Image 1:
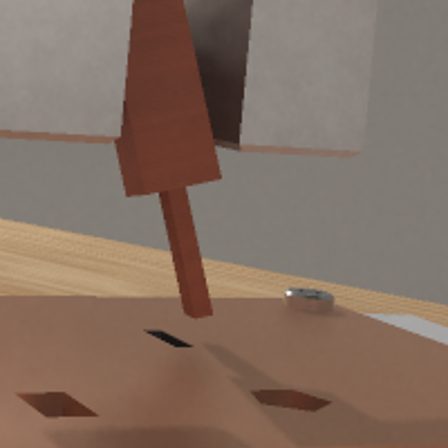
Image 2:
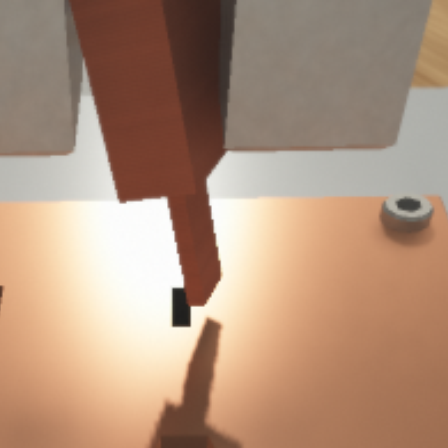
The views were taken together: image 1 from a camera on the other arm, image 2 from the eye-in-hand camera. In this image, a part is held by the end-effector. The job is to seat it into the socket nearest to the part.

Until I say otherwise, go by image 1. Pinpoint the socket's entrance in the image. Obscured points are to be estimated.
x=168, y=338

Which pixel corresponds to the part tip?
x=198, y=314

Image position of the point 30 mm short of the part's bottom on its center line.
x=134, y=16

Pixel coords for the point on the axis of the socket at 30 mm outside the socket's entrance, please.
x=195, y=33

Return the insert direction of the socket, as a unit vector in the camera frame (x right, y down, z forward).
[-0.09, 1.00, 0.04]

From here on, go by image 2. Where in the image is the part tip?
x=206, y=291

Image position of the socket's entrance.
x=180, y=306

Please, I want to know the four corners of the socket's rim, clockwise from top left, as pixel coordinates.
x=170, y=286, x=189, y=286, x=191, y=326, x=171, y=326

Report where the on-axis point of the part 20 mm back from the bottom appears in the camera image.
x=166, y=79

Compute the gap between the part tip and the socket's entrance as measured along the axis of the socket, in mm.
2.6 mm

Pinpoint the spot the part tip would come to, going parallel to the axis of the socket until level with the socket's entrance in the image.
x=204, y=312

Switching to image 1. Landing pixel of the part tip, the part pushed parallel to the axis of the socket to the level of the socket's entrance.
x=196, y=341

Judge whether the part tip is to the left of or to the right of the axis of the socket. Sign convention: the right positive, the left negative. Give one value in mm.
2.7

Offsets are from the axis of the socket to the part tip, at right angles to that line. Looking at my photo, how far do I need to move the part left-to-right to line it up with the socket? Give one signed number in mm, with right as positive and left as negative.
-2.7 mm

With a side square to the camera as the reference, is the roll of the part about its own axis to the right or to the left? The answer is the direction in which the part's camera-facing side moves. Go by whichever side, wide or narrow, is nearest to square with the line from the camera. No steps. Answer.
right

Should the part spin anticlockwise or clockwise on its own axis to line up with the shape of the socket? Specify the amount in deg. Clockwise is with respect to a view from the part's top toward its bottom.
anticlockwise, 18 deg

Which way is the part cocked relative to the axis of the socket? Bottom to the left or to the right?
right

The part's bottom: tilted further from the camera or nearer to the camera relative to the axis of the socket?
nearer

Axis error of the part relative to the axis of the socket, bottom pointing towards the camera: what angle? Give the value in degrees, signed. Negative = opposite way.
4

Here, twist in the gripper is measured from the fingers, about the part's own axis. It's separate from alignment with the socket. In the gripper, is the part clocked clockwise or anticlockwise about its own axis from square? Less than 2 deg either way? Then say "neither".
clockwise
